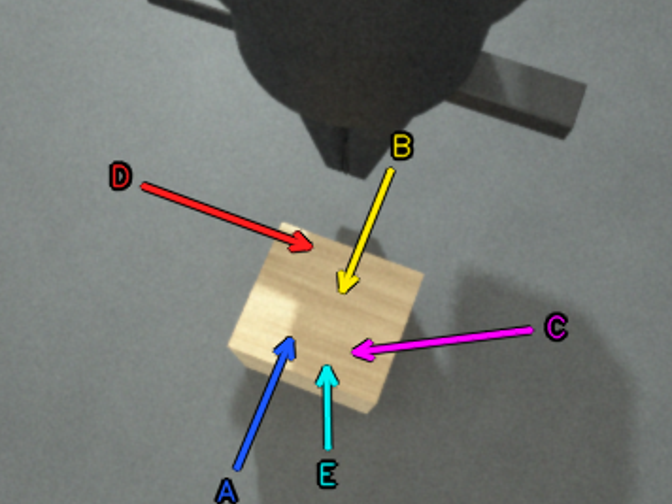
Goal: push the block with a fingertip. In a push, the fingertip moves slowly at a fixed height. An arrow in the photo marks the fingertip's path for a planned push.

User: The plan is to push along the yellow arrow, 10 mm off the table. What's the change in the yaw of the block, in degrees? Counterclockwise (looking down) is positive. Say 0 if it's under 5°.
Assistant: 0
